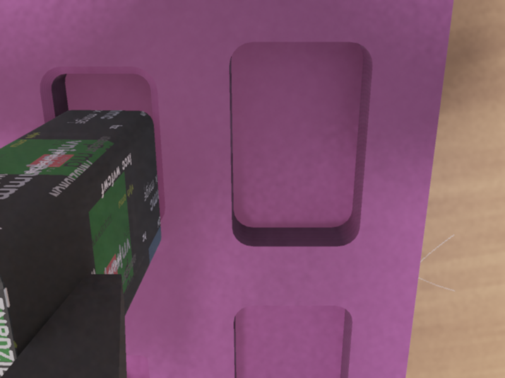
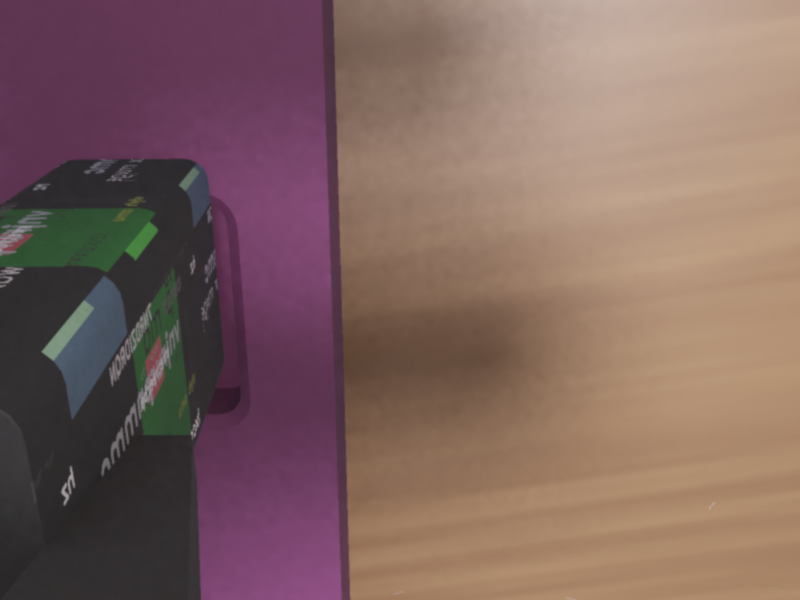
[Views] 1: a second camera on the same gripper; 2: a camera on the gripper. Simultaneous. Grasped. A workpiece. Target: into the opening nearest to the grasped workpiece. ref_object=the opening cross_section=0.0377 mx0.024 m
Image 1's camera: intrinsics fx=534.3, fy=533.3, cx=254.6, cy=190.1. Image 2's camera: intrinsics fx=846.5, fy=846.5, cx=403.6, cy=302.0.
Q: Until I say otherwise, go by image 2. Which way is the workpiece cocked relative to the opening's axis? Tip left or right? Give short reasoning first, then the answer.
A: Tip at [143, 274]
50 mm back along its center line: [25, 441]
If it were straight, that would be at [3, 435]
The difference has a component of 20.7 px right
At about 9.71 px/mm, that's 20.7 / 9.71 = 2.1 mm
Its rear end leans asin(2.1 / 50) = 2° that way, so its tip points left
=> left
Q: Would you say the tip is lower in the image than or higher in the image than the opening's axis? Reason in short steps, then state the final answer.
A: Tip at [143, 274], opening at [158, 317]
Gap along the axis ≈ 0.9 mm
Pushed straight in, it lands at [144, 272]
Its miss has a component of 45.6 px up in the image
Scale that way ≈ 5.86 px/mm
Offset = 45.6 / 5.86 = 7.8 mm
=> higher
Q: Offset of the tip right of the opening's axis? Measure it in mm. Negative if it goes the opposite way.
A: -1.3
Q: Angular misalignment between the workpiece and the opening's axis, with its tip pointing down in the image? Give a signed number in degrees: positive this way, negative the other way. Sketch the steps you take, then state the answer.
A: Tip at [143, 274]
50 mm back along its center line: [25, 441]
If it were straight, that would be at [3, 435]
The difference has a component of 6.2 px down in the image
At about 8.63 px/mm, that's 6.2 / 8.63 = 0.7 mm
Its rear end leans asin(0.7 / 50) = 1° that way, so its tip points up in the image
=> -1
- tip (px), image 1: [112, 182]
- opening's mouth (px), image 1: [105, 151]
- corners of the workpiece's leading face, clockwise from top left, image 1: [58, 109], [153, 110], [162, 248], [75, 246]
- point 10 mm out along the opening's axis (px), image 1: [93, 164]
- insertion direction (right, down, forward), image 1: [0.00, -0.36, 0.93]
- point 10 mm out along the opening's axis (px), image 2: [140, 342]
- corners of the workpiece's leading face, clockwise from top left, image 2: [50, 159], [206, 158], [225, 376], [85, 379]
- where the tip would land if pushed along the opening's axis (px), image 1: [113, 181]
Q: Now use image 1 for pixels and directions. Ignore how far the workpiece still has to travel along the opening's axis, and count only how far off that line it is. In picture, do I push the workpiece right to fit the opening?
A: No
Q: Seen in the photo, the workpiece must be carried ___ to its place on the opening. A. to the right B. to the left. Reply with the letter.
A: B
